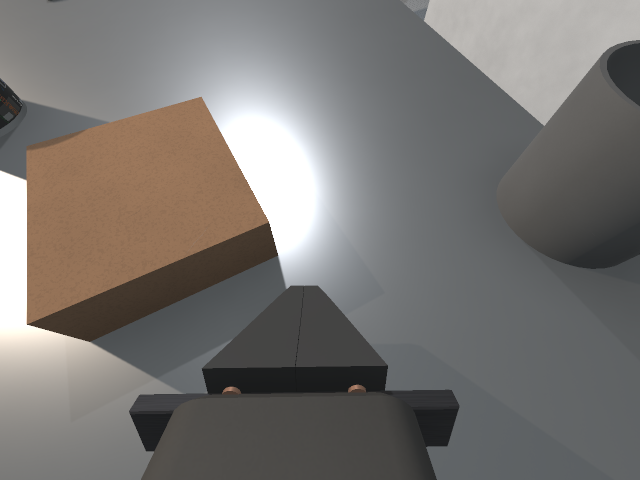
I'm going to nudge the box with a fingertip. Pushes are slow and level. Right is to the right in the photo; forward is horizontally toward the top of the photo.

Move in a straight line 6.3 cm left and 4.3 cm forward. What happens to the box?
It slides along with almost no turn.

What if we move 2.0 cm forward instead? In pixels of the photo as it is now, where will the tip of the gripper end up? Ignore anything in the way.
(305, 261)

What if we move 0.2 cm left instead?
(301, 298)

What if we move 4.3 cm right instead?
(389, 298)

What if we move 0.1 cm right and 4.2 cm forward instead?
(308, 228)

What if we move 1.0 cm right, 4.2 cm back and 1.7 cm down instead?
(324, 394)

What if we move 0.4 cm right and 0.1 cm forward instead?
(312, 296)
